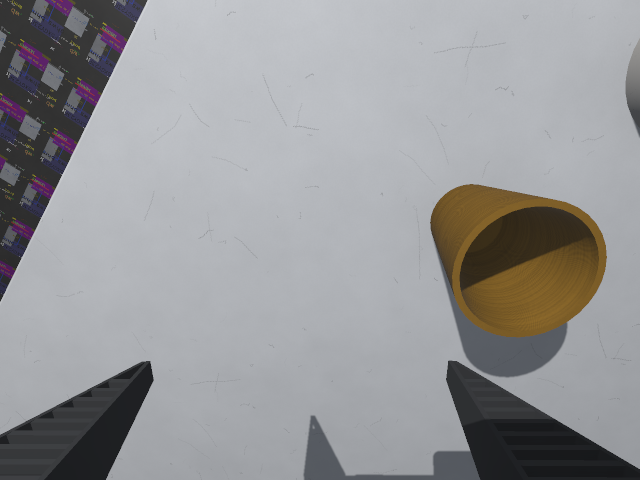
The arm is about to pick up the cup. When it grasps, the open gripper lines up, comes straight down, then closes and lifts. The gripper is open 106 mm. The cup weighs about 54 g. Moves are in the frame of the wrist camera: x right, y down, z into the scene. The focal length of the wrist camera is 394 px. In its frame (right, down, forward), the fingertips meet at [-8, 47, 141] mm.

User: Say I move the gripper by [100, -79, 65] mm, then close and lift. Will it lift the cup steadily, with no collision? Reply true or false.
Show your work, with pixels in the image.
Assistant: Open fingertips: [394, 180] and [598, 178]
Their height above the table: 48 mm
Way in: clear.
The fingers overlap it by 36 mm from their tips.
They meet a corner or a slope.
That's too steep for friction to hold.
Answer: false

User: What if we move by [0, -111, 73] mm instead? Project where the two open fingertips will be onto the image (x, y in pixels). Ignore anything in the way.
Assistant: [209, 122] and [403, 120]

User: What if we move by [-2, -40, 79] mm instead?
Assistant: [207, 253] and [396, 252]

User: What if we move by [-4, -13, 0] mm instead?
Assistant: [142, 335] and [437, 334]

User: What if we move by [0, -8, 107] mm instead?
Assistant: [224, 301] and [392, 300]
